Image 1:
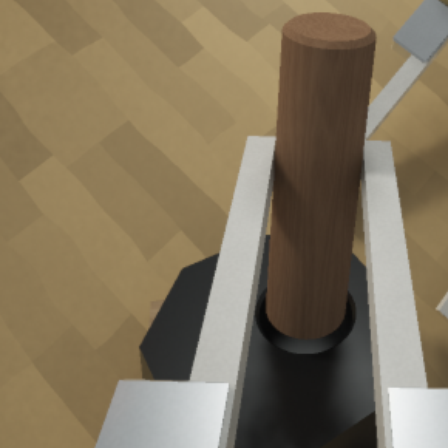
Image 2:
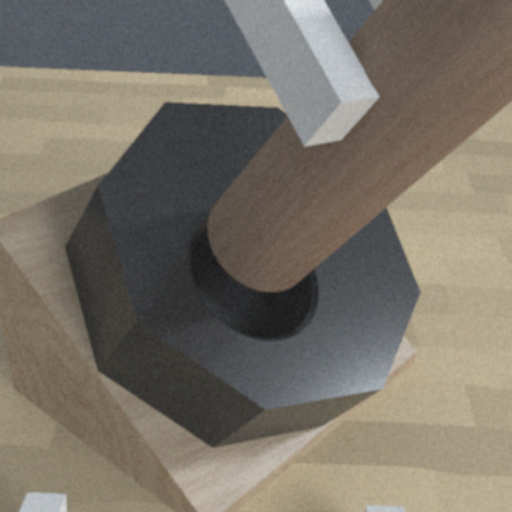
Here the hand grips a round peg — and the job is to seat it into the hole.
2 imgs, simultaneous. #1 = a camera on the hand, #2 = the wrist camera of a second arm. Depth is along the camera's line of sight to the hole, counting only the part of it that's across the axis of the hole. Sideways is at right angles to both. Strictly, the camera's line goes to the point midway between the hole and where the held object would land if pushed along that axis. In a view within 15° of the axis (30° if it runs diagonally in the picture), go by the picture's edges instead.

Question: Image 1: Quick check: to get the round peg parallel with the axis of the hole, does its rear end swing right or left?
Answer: left

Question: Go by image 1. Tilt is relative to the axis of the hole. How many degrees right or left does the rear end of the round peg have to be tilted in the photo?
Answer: 2° left.

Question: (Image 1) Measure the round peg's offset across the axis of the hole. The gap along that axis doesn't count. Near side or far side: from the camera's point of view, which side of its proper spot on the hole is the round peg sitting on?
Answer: Near side

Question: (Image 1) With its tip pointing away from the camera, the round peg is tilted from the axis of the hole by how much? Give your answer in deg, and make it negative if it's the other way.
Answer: -3
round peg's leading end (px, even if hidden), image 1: [305, 310]
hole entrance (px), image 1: [306, 310]
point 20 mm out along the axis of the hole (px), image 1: [307, 260]
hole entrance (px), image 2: [255, 274]
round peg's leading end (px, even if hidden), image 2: [256, 243]
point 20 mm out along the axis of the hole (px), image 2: [301, 226]
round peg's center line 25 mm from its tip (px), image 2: [316, 182]
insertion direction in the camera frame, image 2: [-0.44, 0.40, 0.80]
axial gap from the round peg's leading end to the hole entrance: 0.005 m
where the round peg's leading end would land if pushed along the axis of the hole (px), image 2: [246, 254]
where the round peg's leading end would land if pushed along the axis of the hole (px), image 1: [305, 323]

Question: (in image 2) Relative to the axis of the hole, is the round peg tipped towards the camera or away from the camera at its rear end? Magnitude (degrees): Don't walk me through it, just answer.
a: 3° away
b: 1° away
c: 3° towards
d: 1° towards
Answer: c

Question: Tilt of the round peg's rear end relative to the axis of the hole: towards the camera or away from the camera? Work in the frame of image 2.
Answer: towards
